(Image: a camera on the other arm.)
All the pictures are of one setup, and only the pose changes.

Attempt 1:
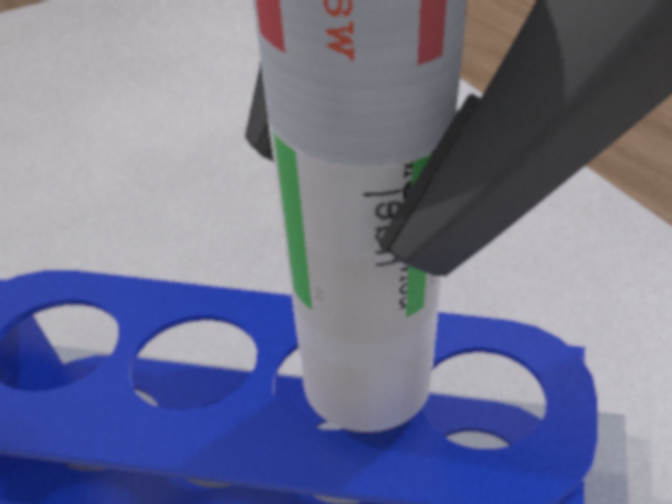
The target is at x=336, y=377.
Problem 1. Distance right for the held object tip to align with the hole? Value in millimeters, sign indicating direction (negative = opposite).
-5.3
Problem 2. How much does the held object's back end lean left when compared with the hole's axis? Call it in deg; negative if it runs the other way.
-3
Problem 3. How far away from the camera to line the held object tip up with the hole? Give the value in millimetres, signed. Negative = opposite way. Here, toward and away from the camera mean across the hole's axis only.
4.5
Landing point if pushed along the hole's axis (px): x=369, y=394

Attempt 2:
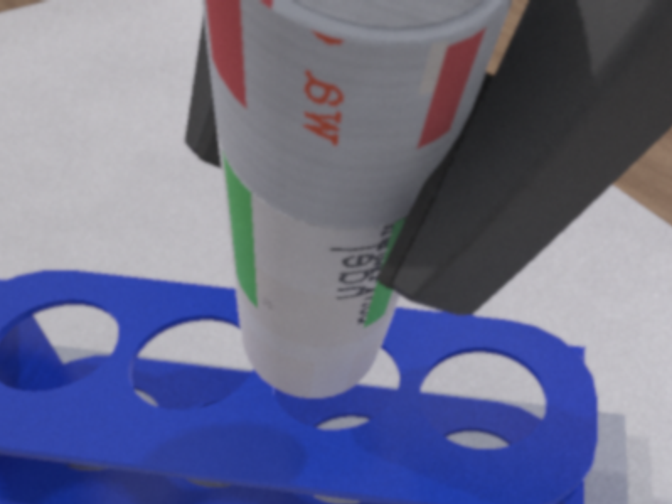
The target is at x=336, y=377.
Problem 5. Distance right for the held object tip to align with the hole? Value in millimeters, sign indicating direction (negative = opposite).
2.7
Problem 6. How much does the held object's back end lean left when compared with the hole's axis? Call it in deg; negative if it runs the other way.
-7
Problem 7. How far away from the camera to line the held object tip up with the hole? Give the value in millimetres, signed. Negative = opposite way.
3.1
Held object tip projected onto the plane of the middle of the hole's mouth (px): x=322, y=393

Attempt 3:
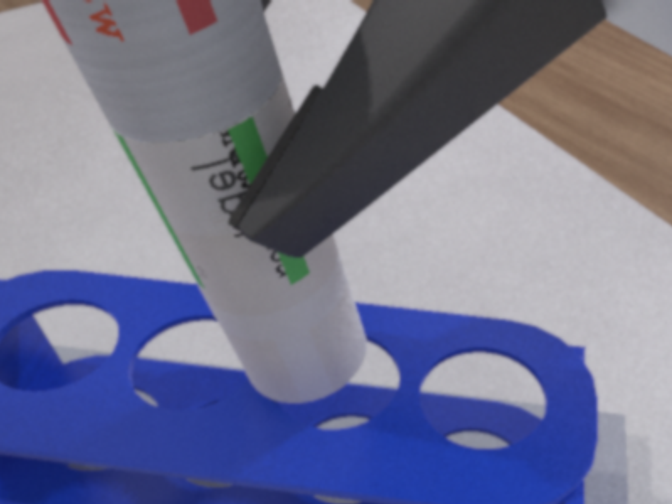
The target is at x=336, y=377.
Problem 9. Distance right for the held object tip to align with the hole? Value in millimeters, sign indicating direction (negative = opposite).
4.3
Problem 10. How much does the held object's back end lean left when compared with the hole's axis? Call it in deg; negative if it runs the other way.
8
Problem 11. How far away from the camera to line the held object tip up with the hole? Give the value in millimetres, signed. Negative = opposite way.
-3.5
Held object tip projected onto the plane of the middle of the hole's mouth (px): x=309, y=365

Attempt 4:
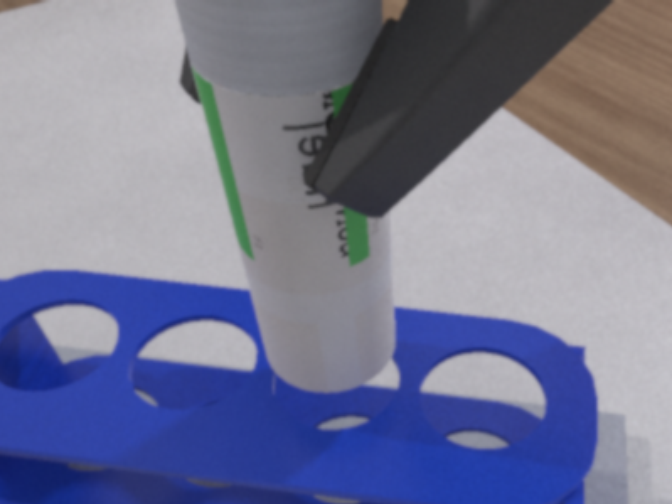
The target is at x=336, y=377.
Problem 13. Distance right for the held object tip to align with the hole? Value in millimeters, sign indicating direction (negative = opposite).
0.0
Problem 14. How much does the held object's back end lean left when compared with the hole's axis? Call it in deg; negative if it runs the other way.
0
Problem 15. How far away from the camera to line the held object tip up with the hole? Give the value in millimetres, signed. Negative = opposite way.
0.0
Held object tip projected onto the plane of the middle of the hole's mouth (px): x=336, y=377

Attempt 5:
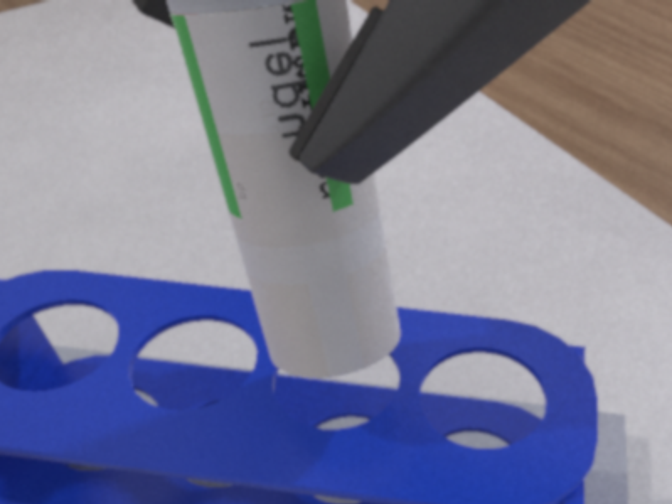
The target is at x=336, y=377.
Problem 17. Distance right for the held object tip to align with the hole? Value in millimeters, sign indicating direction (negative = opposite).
-0.8
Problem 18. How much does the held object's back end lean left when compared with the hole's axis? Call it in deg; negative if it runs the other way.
4
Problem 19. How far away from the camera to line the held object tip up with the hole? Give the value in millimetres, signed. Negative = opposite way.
1.6
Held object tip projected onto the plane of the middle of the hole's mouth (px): x=341, y=383

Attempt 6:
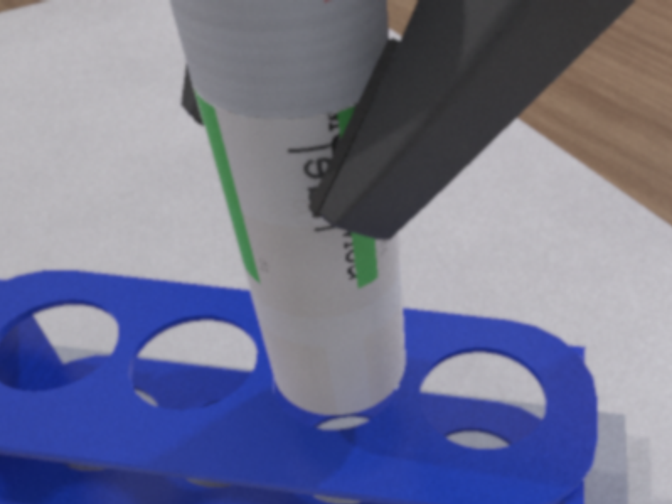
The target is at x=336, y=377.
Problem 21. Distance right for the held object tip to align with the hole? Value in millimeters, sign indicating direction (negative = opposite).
-0.9
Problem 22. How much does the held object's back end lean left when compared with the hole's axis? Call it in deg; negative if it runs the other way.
1
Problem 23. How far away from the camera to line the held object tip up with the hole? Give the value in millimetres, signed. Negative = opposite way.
4.3
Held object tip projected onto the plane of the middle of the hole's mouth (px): x=344, y=396

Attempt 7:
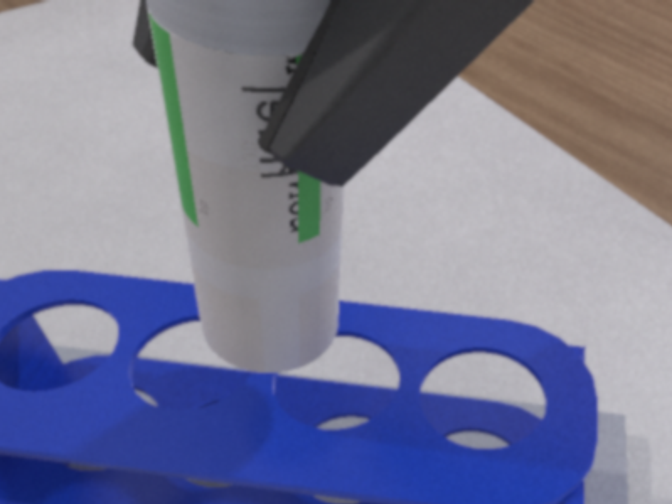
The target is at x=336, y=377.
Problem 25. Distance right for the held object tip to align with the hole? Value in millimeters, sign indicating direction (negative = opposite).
8.9
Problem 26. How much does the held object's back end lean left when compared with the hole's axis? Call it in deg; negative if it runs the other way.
-7
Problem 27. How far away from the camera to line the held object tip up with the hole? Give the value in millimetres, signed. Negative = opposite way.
-2.6
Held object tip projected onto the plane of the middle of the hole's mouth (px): x=283, y=375

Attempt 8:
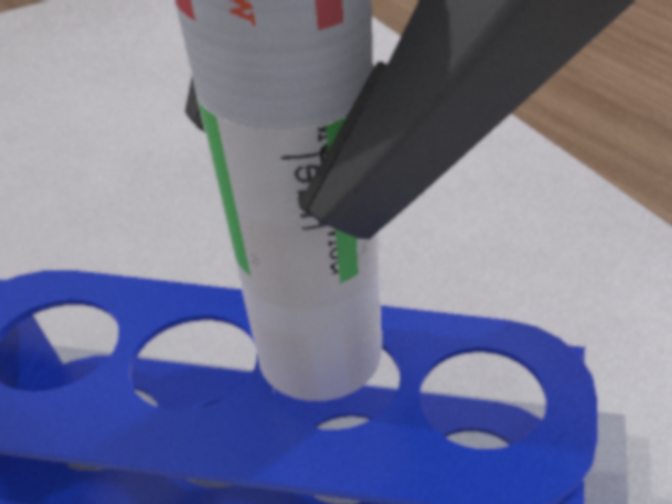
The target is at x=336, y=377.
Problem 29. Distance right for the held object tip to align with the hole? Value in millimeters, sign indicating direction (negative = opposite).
2.0
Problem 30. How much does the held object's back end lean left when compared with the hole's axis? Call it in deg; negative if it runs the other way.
-1
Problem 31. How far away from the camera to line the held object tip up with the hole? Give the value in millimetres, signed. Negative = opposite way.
-3.4
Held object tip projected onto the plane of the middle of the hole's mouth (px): x=322, y=364
